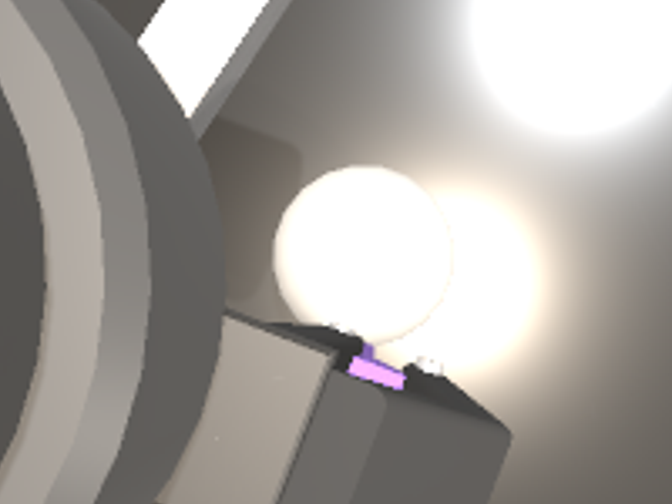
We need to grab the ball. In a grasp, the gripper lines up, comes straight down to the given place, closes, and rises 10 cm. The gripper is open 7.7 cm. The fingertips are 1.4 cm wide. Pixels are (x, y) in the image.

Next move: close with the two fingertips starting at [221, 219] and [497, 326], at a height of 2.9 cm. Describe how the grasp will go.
It's held firmly, and lifts cleanly.
